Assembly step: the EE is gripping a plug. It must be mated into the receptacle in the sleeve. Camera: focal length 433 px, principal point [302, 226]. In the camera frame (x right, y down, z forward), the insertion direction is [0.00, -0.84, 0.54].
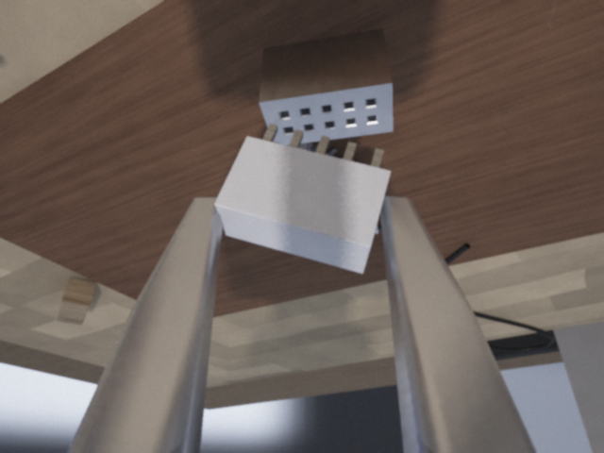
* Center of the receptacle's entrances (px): [328, 117]
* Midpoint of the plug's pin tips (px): [325, 147]
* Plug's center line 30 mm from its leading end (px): [294, 232]
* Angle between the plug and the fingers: 17.8°
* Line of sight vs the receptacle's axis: 43.2°
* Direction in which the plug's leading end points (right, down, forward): [0.30, -0.84, 0.46]
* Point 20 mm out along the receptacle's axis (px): [330, 158]
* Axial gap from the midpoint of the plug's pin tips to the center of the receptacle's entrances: 31 mm
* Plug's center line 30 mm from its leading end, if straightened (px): [328, 232]
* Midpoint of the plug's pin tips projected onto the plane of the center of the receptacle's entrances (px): [322, 79]
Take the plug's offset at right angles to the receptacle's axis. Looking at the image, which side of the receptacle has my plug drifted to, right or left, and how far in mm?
Left, 1 mm
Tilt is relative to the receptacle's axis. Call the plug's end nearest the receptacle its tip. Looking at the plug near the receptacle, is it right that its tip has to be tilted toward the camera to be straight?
No
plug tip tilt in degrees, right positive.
17.6
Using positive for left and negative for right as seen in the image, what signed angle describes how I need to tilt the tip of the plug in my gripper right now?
17.6°
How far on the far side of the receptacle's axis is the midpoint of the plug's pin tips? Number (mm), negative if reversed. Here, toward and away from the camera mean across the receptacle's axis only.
-17
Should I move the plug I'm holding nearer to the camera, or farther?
I should move it farther.
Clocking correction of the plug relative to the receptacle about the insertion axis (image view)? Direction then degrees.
CCW 10.6 deg
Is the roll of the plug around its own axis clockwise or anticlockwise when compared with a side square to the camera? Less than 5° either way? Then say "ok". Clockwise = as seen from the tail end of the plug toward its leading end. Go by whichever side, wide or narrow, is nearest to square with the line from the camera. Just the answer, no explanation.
Anticlockwise
